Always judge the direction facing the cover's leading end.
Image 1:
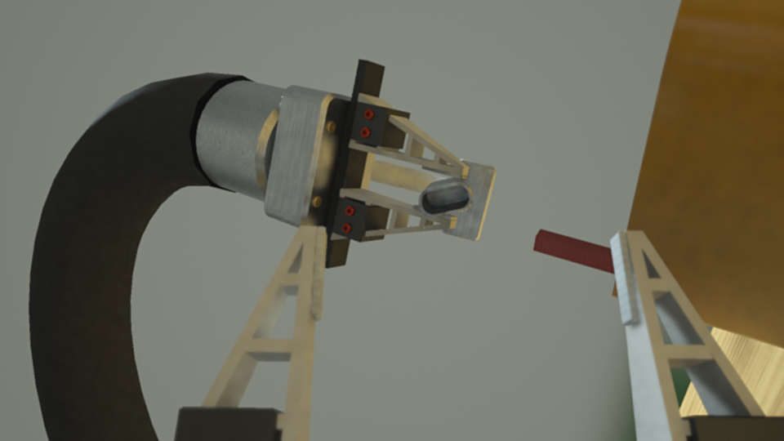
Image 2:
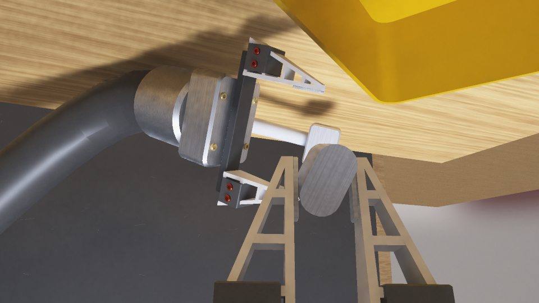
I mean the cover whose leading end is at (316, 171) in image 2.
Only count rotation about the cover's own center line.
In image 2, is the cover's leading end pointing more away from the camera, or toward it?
Away
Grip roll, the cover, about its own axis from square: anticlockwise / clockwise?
Anticlockwise
